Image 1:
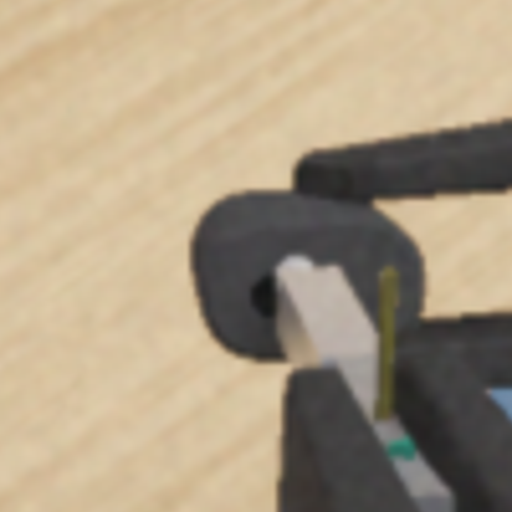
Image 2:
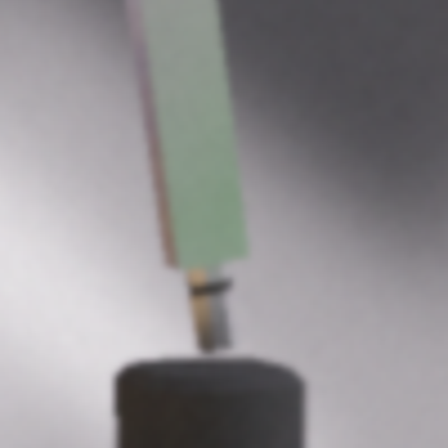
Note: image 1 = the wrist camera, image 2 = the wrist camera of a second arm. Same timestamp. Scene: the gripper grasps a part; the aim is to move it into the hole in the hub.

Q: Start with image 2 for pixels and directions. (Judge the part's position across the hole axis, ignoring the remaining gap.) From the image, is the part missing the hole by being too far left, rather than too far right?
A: No

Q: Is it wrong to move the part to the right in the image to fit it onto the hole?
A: Yes

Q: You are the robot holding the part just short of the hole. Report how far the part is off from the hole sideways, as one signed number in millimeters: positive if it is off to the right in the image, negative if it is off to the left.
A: +2.2 mm

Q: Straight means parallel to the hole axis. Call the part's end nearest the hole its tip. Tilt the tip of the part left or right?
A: Left

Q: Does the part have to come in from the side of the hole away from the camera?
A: No

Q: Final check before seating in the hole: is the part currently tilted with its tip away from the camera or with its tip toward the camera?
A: It is tilted with its tip 6° away from the camera.

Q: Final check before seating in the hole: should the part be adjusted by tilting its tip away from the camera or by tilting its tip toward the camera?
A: It should be adjusted by tilting its tip 6° toward the camera.
